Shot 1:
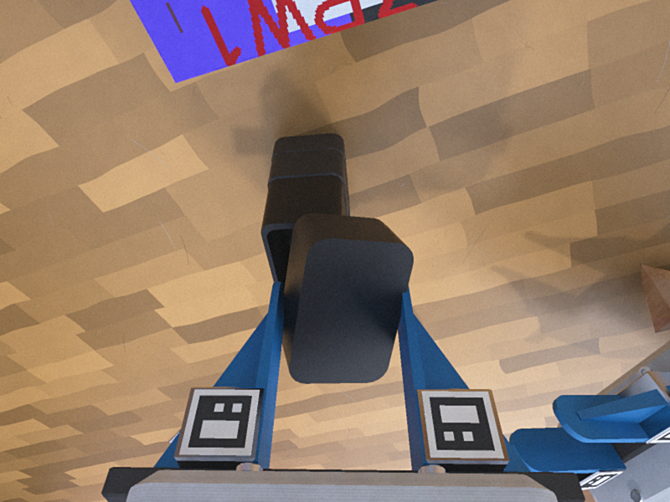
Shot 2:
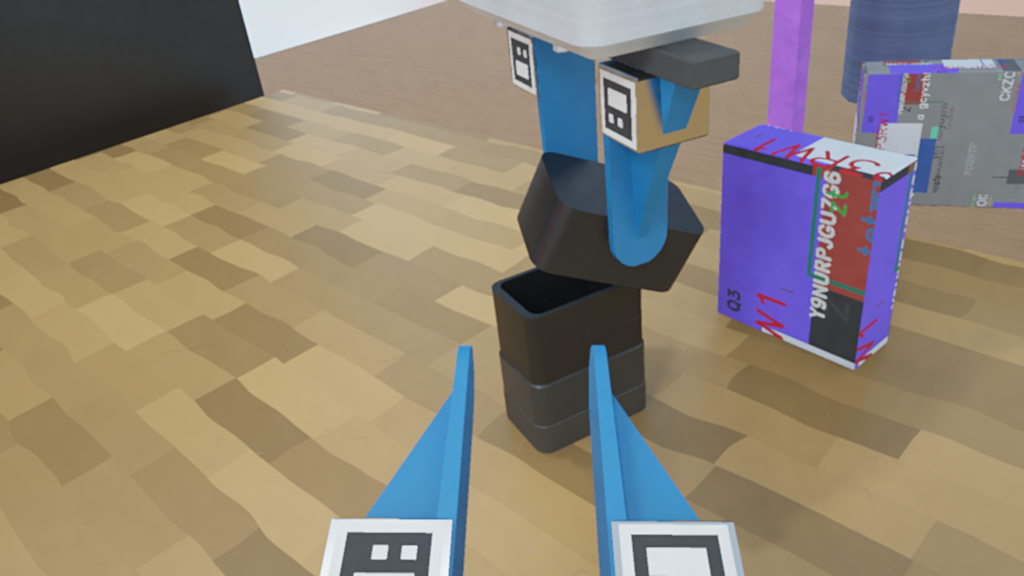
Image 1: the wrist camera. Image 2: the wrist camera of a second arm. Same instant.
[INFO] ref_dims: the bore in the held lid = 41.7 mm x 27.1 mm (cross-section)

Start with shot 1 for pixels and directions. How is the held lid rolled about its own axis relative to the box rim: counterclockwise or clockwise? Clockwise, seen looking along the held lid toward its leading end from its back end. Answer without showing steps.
Clockwise

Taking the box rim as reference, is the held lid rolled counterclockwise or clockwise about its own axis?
Clockwise

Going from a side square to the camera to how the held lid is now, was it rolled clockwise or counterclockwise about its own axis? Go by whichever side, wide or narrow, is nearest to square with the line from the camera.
Clockwise

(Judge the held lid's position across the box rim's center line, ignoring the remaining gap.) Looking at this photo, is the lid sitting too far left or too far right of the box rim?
It's sitting too far right.

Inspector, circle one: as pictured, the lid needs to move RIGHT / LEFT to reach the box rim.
Left

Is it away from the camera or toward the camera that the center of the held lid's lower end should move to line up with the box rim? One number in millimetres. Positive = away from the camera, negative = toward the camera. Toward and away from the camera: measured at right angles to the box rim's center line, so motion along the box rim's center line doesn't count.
6.1

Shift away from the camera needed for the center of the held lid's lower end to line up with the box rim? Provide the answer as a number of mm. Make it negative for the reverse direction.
6.1

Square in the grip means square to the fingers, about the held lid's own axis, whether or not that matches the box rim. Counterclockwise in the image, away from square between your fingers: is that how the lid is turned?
No

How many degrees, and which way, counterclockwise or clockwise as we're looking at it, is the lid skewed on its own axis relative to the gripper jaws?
9.9 degrees clockwise

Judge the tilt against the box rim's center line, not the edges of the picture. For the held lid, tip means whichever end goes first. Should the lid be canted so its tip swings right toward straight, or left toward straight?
Right

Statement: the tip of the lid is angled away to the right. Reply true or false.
false

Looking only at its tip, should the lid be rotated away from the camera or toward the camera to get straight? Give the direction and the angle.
Toward the camera, 21.9°

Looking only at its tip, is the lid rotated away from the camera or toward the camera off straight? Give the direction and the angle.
Away from the camera, 21.9°
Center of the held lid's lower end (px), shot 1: (332, 282)
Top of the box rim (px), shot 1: (308, 267)
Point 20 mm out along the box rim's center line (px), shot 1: (305, 314)
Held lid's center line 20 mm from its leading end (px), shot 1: (349, 314)
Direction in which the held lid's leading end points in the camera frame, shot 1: [-0.23, -0.37, 0.90]
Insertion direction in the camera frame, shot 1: [0.02, -0.69, 0.72]
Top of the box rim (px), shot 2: (565, 280)
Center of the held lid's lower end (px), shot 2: (593, 252)
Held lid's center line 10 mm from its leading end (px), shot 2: (606, 224)
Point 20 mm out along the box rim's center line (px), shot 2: (561, 221)
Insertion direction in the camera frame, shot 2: [0.10, 0.85, 0.51]
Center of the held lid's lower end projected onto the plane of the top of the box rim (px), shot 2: (595, 287)
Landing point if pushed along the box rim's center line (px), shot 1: (332, 255)
